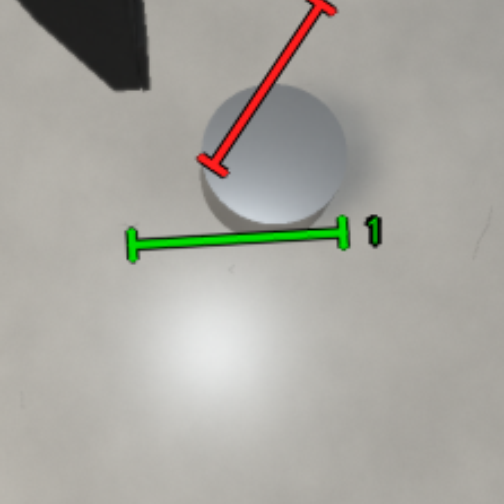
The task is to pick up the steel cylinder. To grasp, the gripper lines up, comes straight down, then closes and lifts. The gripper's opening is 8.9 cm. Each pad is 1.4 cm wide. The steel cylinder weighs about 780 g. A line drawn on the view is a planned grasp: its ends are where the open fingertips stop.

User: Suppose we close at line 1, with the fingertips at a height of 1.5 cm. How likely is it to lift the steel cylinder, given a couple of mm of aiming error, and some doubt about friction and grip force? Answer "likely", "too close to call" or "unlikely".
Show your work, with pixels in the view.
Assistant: Open fingertips: (132, 245) and (343, 232)
Way in: clear.
The fingers overlap it by 2.1 cm from their tips.
They only catch its edge, so the first finger pushes it aside.
Answer: unlikely
